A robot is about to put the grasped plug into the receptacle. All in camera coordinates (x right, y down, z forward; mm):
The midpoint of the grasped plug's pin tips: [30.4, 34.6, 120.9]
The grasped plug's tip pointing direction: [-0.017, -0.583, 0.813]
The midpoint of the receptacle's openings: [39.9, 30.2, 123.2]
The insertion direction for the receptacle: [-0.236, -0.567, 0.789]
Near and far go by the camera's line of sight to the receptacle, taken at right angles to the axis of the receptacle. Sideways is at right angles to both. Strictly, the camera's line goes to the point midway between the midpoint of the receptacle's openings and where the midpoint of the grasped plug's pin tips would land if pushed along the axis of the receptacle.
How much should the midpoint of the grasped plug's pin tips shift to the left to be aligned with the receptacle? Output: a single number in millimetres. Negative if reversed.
-10.1
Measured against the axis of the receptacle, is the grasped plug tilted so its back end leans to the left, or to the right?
Left
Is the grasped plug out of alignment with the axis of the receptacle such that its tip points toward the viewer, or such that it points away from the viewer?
Away
